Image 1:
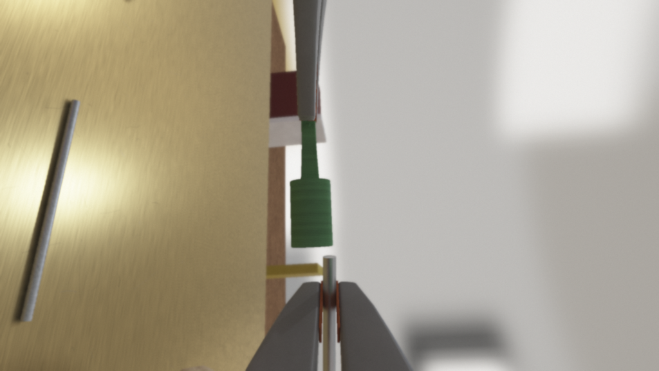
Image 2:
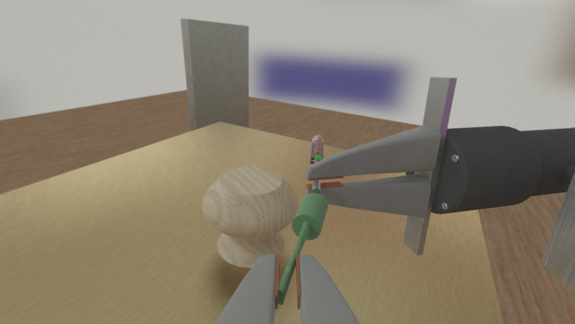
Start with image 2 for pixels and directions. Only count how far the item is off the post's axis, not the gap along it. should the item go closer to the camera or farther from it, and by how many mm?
closer to the camera, 6.5 mm
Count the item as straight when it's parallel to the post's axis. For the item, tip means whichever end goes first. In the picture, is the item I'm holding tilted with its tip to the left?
No
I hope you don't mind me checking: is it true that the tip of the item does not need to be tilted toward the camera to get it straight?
Yes
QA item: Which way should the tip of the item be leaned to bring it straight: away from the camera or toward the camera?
The tip should be leaned 2° away from the camera.
